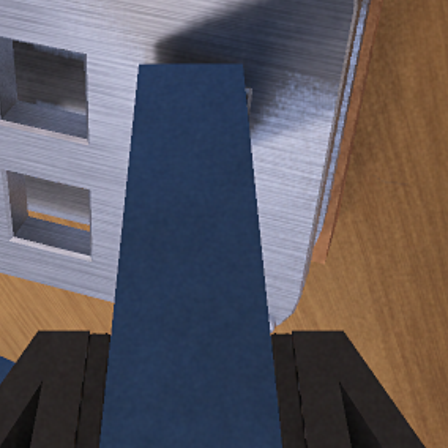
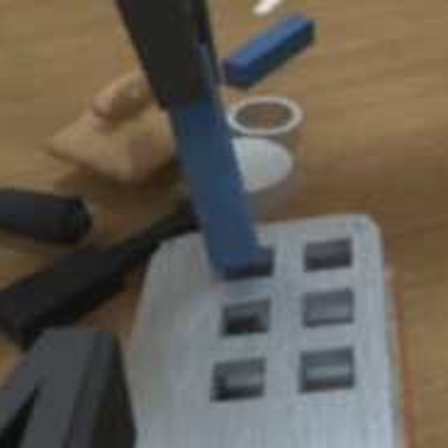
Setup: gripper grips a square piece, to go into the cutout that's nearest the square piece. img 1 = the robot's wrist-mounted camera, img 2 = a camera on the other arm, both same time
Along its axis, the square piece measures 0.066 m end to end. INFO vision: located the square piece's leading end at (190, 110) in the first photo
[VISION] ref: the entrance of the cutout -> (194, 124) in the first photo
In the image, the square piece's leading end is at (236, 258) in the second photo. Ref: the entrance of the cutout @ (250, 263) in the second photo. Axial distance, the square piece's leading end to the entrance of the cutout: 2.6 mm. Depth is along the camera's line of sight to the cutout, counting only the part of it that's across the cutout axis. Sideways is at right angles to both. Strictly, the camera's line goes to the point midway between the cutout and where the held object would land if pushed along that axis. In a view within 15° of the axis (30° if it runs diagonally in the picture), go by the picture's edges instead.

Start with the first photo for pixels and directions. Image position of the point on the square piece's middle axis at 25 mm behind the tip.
(190, 212)

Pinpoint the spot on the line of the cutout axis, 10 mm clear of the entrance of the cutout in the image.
(173, 162)

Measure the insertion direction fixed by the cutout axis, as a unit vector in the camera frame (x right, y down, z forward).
[0.29, -0.63, 0.72]

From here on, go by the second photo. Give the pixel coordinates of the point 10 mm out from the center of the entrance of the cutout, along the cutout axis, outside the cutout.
(243, 238)

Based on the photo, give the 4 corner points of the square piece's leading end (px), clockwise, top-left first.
(217, 254), (259, 246), (256, 262), (212, 271)

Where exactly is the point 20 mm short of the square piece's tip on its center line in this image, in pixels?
(220, 200)

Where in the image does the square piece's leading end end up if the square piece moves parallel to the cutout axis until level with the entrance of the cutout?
(238, 264)

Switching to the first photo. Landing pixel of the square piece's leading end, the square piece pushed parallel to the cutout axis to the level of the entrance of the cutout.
(195, 101)

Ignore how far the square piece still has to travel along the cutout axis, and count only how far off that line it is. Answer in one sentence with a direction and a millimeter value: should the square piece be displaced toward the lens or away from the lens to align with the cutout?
It should be displaced 3.8 mm away from the lens.

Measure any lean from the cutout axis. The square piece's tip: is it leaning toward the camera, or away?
away

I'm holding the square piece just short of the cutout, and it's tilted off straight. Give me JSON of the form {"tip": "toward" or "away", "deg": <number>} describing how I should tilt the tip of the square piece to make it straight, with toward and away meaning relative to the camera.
{"tip": "toward", "deg": 9.7}

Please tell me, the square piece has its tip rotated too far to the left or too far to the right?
Too far to the left.

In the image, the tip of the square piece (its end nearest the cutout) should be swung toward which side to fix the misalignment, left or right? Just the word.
right

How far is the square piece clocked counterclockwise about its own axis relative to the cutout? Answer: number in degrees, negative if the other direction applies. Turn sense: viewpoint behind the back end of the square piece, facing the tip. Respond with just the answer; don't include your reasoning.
3.6

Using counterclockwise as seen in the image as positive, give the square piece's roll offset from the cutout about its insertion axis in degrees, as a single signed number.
3.6

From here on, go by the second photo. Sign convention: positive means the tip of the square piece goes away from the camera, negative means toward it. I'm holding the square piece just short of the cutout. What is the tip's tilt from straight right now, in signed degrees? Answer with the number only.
-17.3

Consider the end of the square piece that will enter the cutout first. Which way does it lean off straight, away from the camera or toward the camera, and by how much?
Toward the camera, 17.3°
